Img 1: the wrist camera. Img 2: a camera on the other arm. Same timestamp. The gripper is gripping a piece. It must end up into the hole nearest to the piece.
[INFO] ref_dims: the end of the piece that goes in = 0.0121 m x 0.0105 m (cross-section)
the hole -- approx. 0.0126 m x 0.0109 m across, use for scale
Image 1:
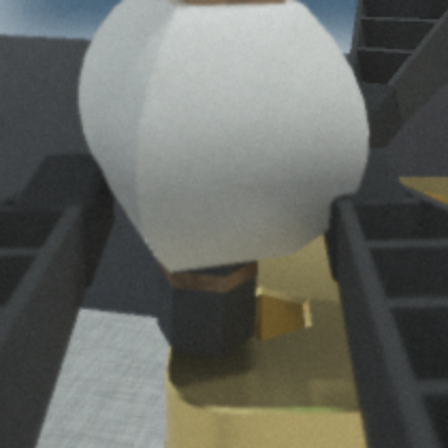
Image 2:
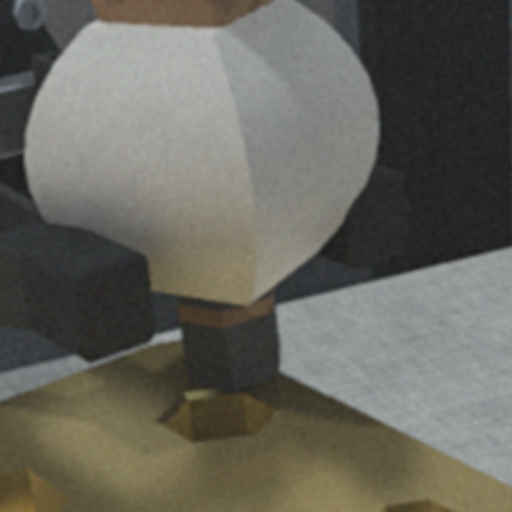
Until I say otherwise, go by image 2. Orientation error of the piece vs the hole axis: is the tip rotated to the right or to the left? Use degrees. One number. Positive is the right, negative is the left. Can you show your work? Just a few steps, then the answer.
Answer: Tip at (235, 368)
30 mm back along its center line: (201, 119)
If it were straight, that would be at (210, 116)
The difference has a component of 8.4 px to the left
At about 9.37 px/mm, that's 8.4 / 9.37 = 0.9 mm
Its back end leans asin(0.9 / 30) = 2° that way, so its tip points to the right
So: 2

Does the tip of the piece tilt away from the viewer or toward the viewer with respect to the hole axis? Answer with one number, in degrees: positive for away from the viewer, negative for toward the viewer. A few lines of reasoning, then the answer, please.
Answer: Tip at (235, 368)
30 mm back along its center line: (201, 119)
If it were straight, that would be at (210, 116)
The difference has a component of 1.8 px toward the viewer
At about 2.65 px/mm, that's 1.8 / 2.65 = 0.7 mm
Its back end leans asin(0.7 / 30) = 1° that way, so its tip points away from the viewer
So: 1

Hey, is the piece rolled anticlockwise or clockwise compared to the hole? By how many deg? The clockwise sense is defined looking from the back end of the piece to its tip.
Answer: anticlockwise, 21°

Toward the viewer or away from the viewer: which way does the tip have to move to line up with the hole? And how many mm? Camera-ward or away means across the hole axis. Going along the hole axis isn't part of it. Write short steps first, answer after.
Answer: Image 2: tip at (235, 368), hole at (219, 412)
Image 1: tip at (205, 332), hole at (262, 312)
Let g be the gap along the axis, d the offset away from image 2's camera, and s the offset to the right in image 2
s ≈ 2.3 mm
In image 2 it looks 4.9 mm out along the axis: 0.89 g + 0.46 d = 4.9
In image 1 it looks -2.4 mm out along the axis: 0.89 g - 0.39 d + 0.25 s = -2.4
Solving: g = 0.7 mm, d = 9.3 mm
So: toward, 9.3 mm
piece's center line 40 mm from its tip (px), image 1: (217, 8)
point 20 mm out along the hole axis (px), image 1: (263, 163)
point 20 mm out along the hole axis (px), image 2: (201, 243)
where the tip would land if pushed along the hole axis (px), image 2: (236, 374)
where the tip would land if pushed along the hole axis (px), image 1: (205, 338)

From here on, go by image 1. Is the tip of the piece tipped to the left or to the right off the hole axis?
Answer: left

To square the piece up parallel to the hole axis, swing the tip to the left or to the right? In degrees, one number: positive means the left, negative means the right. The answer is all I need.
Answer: -2
